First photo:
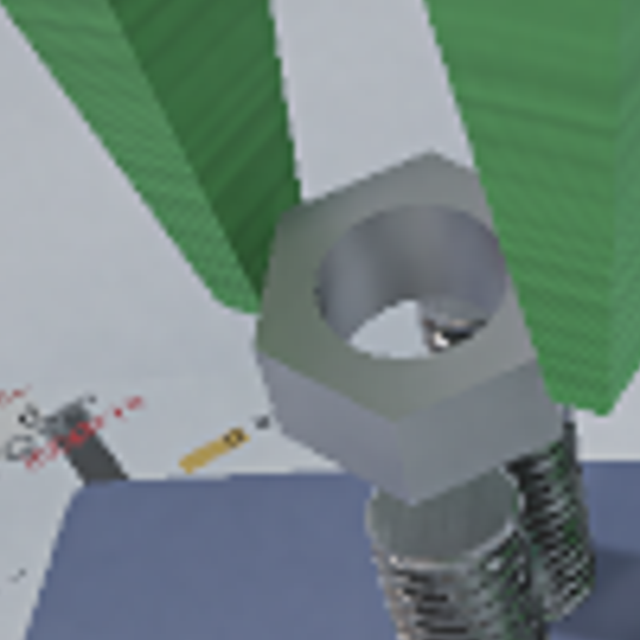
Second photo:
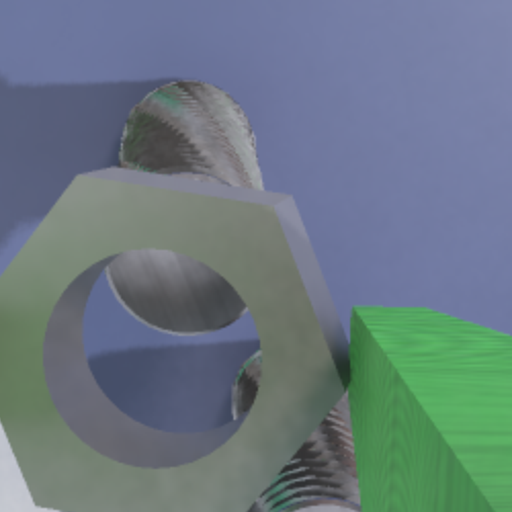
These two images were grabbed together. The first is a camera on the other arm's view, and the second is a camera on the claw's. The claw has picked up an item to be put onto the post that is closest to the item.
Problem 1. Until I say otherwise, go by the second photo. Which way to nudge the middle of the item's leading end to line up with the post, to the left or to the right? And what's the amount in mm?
0.4 mm right
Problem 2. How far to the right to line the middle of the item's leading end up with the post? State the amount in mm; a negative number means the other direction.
0.4
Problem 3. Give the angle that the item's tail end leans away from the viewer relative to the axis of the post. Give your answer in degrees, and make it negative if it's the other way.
-9
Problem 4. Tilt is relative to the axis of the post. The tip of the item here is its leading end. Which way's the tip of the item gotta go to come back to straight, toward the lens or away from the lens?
Toward
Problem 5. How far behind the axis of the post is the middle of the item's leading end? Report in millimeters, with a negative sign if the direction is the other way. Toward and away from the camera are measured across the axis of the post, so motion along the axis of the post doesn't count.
2.3
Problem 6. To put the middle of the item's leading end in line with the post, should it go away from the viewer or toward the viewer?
toward
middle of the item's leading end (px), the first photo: [429, 369]
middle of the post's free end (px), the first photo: [441, 504]
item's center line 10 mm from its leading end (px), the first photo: [416, 303]
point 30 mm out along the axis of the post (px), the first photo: [384, 267]
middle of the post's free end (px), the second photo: [187, 257]
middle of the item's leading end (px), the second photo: [181, 334]
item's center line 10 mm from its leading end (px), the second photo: [159, 352]
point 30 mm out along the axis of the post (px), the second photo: [186, 361]
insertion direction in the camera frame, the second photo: [-0.03, -0.34, 0.94]
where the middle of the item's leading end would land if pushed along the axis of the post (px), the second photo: [182, 281]
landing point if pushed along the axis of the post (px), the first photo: [456, 490]
